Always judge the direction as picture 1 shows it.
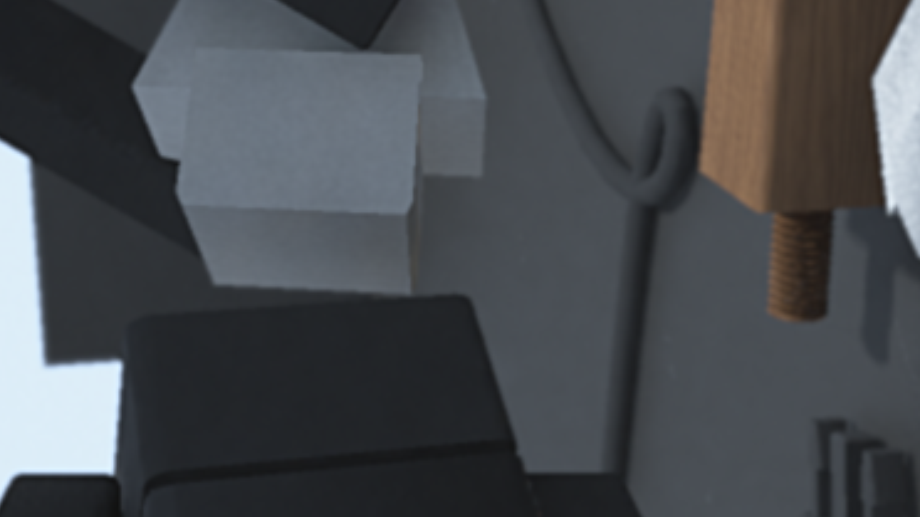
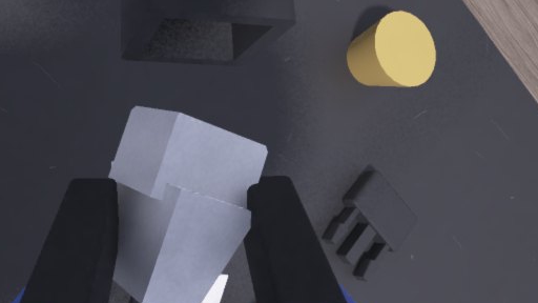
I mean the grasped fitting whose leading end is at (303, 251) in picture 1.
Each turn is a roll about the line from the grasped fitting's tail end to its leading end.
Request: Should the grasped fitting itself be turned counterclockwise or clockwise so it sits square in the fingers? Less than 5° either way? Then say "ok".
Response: Clockwise
